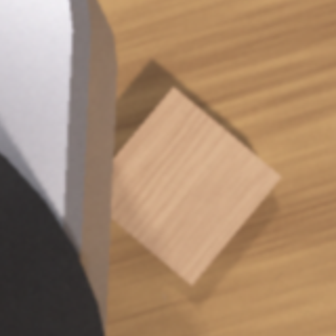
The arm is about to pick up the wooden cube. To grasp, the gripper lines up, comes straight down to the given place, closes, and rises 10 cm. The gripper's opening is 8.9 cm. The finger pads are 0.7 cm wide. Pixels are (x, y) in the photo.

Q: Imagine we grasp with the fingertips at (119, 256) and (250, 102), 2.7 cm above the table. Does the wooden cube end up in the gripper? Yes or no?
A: Yes
